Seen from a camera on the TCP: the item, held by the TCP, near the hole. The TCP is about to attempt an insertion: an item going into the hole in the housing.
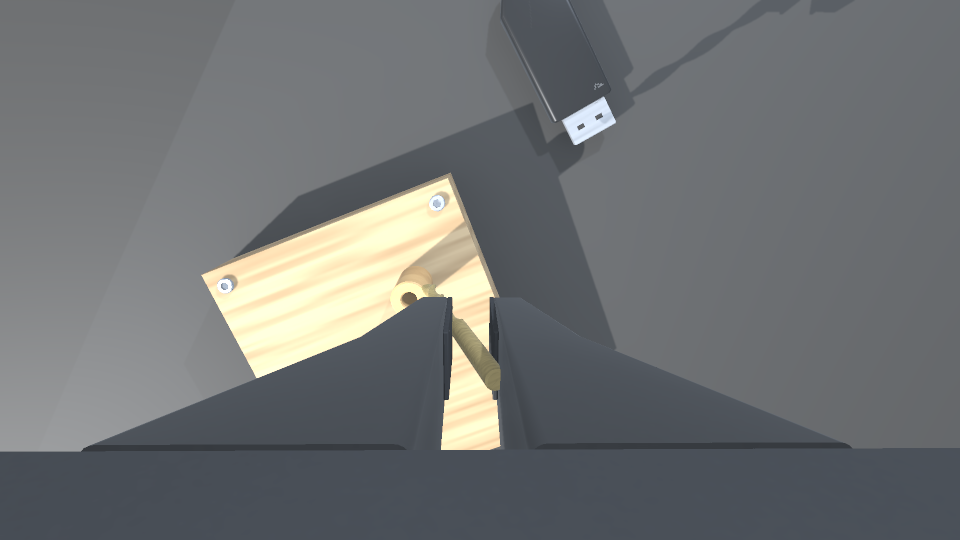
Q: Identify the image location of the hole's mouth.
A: [409, 300]

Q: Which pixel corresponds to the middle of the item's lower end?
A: [428, 287]

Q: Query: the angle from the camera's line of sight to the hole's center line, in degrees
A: 18

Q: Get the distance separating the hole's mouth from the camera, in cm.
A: 14.6 cm

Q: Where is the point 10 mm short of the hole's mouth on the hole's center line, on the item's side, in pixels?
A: [404, 311]

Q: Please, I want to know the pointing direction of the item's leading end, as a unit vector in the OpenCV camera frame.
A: [-0.27, -0.24, 0.93]

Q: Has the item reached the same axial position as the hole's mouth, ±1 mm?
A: no

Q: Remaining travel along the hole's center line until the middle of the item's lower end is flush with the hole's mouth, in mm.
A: 7.6 mm

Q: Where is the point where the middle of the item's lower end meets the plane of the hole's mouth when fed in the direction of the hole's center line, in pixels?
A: [430, 279]

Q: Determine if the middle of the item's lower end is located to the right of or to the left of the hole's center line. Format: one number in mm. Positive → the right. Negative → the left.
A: 3.7

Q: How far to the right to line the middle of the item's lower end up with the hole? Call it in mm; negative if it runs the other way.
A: -3.7

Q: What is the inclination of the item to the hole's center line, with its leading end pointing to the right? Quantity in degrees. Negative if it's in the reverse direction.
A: -14

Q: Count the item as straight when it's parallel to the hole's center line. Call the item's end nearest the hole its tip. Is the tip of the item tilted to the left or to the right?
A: The tip is tilted to the left.

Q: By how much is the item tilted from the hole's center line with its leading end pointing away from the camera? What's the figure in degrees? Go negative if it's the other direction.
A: 5

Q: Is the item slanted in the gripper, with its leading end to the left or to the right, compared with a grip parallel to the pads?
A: left

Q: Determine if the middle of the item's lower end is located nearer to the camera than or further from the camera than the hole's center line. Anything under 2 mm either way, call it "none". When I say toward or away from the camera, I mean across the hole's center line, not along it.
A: nearer

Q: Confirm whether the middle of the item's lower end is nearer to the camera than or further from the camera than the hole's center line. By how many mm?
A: 7.3 mm nearer
